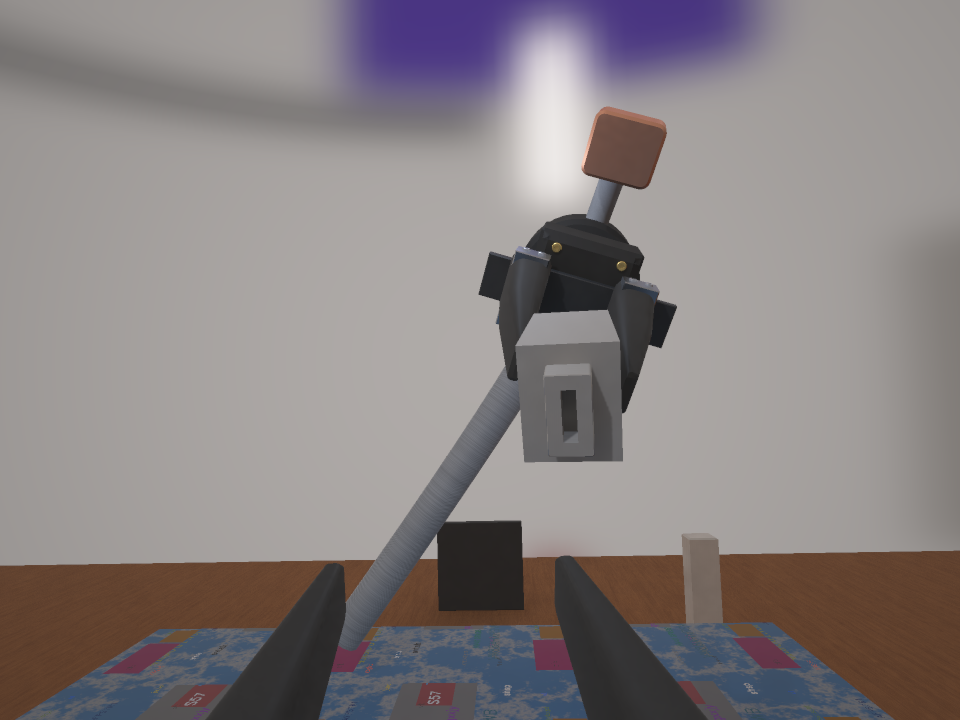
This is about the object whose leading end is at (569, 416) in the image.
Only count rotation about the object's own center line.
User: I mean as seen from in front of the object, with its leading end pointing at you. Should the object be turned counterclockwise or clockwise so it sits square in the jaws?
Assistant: Clockwise
